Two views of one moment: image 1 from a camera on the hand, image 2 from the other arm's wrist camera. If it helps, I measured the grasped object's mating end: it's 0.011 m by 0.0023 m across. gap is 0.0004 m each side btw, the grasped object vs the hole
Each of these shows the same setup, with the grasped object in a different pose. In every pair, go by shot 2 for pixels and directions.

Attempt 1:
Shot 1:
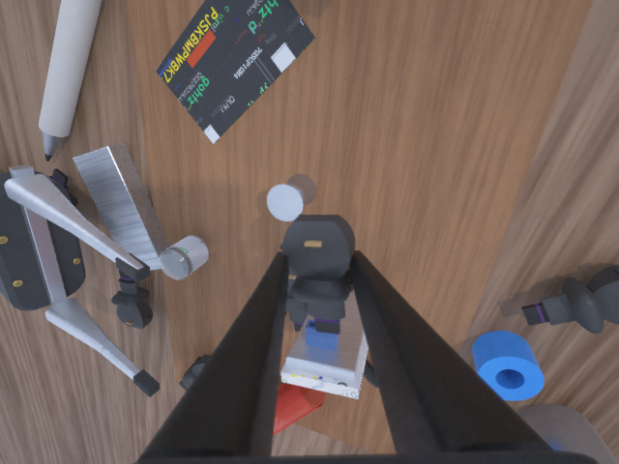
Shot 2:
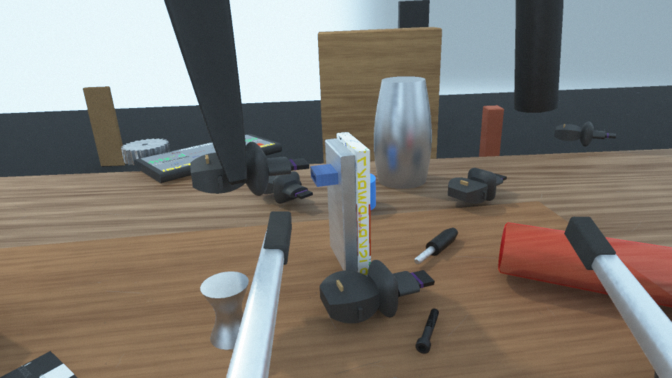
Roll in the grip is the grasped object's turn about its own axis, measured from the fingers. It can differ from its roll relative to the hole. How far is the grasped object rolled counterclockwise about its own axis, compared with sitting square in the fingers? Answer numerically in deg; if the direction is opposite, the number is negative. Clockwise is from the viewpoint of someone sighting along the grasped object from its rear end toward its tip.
-18

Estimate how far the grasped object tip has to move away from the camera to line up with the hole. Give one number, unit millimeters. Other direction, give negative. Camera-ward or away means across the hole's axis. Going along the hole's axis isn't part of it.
-3

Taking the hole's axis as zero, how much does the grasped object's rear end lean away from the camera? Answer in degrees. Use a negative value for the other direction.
-4
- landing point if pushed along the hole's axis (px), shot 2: (310, 162)

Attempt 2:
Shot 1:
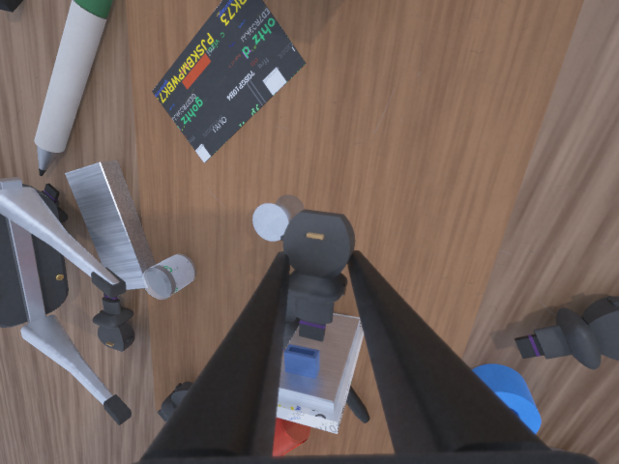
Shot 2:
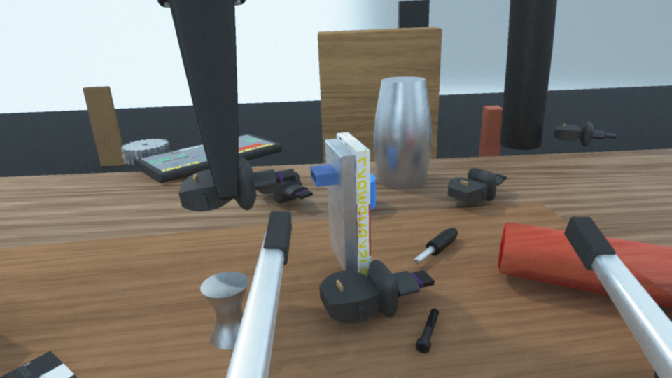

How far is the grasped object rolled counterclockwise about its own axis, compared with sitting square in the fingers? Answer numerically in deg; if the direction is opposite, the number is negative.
-18

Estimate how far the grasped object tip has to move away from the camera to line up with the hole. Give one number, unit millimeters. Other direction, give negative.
-4

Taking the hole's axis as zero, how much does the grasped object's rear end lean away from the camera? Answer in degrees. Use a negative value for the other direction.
5
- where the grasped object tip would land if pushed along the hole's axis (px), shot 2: (311, 172)

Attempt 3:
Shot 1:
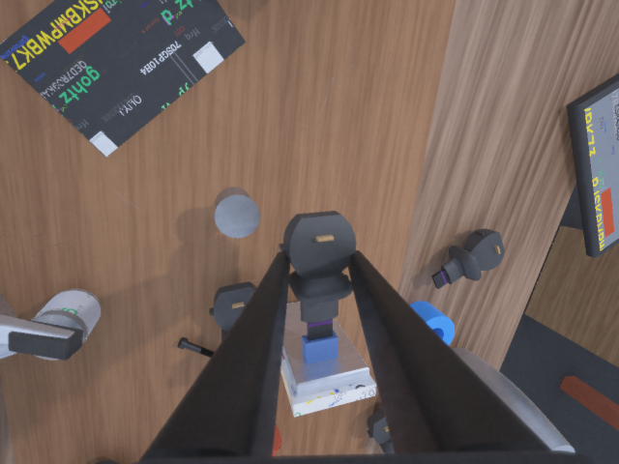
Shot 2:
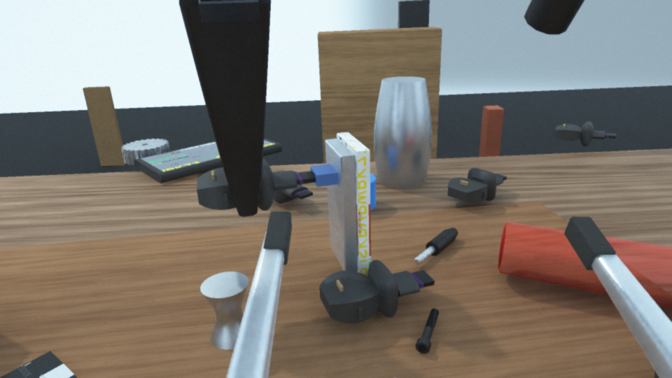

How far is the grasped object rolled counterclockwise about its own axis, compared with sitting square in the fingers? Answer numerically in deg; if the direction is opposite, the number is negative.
16

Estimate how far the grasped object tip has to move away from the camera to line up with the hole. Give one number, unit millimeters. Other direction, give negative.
0

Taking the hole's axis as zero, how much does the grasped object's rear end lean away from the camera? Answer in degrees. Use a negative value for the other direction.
0
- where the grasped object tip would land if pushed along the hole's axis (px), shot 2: (313, 176)

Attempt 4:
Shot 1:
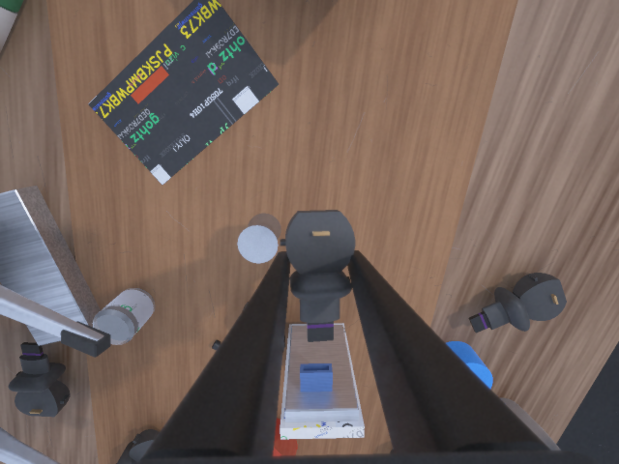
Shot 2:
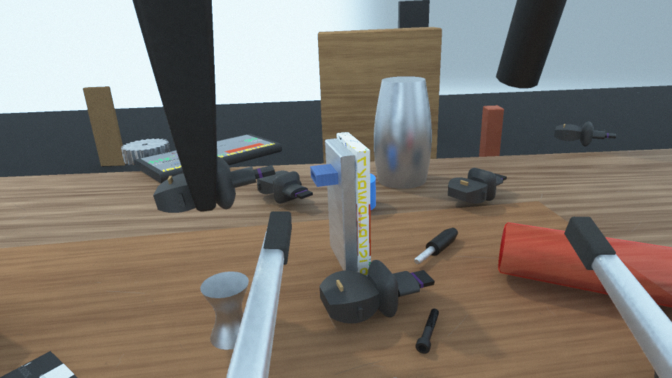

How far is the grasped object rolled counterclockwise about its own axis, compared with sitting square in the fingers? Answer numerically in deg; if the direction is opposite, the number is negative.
5

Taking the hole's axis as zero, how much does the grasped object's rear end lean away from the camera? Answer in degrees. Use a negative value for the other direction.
2
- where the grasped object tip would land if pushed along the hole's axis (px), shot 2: (312, 165)
